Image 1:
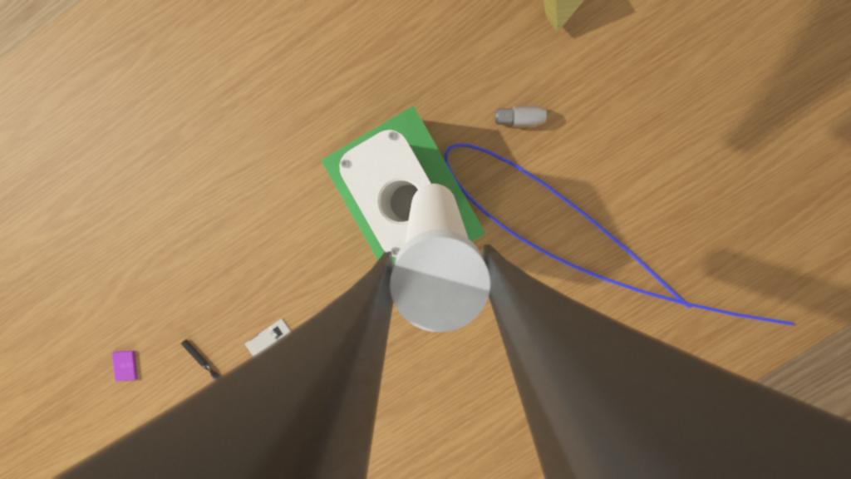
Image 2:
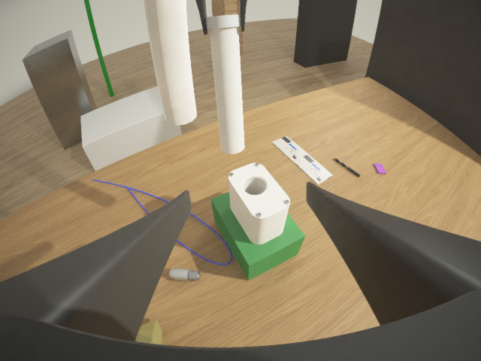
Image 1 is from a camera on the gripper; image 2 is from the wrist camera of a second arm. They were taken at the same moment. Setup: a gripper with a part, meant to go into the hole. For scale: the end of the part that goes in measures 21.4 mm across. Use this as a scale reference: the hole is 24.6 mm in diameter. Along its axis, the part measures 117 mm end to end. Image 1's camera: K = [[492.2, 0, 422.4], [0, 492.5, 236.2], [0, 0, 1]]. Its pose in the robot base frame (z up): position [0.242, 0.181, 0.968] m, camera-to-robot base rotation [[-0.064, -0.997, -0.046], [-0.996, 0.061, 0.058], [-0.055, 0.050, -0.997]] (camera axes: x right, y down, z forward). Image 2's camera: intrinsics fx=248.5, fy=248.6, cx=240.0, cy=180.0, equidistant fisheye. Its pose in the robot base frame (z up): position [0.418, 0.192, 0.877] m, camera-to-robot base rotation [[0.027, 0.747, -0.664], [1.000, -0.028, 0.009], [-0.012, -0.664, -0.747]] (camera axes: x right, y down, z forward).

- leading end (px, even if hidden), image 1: [433, 205]
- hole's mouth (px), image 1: [400, 201]
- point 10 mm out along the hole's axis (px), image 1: [398, 200]
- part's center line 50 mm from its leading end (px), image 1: [435, 228]
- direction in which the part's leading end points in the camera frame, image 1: [0.01, -0.24, 0.97]
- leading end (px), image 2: [232, 148]
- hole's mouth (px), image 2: [254, 184]
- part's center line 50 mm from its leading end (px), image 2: [228, 96]
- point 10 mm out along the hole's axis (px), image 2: [254, 178]
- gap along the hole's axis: 47 mm
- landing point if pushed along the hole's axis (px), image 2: [234, 182]
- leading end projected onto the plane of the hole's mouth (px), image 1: [436, 206]
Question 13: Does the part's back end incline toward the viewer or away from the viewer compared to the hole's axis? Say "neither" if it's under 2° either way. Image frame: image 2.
away
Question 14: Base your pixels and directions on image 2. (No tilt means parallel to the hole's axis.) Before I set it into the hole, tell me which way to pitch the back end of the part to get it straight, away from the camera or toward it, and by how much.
Toward the camera by 11°
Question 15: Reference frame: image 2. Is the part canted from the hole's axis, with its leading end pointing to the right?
yes
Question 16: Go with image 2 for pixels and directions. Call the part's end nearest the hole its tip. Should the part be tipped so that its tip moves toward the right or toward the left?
Its tip should move toward the left.
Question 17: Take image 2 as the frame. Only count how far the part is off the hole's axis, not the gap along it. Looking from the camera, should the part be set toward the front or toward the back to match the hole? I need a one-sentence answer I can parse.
It should be set toward the front.
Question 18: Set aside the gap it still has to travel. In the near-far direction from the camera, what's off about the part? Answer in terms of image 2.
It's too far from the camera.
